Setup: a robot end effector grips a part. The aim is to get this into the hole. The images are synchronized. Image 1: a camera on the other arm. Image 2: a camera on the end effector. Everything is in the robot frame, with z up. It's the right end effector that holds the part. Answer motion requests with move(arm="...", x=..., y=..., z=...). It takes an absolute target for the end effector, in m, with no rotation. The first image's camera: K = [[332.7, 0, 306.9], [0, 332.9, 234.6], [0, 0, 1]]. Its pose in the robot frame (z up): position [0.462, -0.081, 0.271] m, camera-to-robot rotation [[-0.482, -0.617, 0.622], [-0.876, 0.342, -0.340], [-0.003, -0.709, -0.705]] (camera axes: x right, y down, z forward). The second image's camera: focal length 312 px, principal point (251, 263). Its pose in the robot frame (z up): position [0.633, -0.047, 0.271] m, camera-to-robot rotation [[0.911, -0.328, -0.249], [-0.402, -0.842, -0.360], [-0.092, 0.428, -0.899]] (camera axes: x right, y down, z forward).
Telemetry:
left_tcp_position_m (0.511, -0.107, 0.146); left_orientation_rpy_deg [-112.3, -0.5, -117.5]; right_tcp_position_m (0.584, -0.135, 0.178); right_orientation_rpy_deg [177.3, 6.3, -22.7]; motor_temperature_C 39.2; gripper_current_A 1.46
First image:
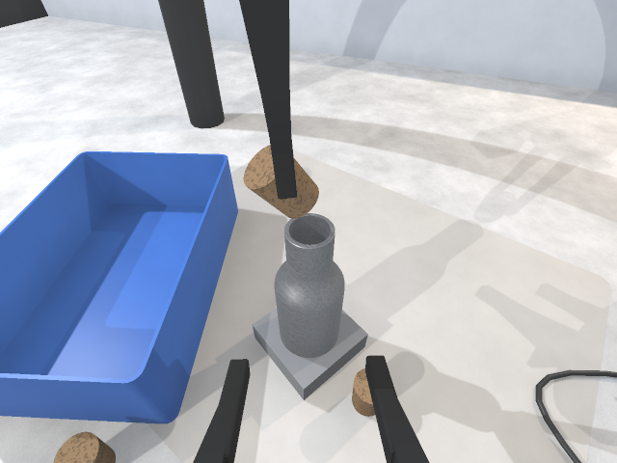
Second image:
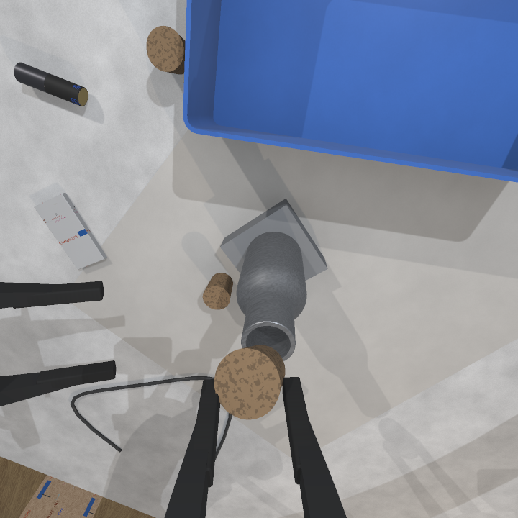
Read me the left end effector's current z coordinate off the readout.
0.146

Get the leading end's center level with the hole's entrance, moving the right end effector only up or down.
move(arm="right", x=0.584, y=-0.135, z=0.153)
